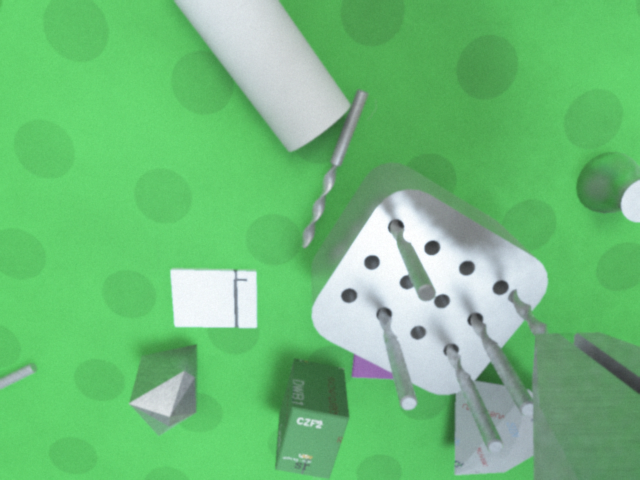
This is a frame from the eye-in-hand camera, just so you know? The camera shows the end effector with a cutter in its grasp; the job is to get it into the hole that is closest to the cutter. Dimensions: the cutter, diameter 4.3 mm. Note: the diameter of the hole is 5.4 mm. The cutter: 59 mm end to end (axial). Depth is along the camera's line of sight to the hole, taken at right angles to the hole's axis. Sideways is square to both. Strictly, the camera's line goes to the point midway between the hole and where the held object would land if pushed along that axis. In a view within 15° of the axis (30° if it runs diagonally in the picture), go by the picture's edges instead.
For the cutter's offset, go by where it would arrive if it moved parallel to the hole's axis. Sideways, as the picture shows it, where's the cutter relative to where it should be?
Too far right
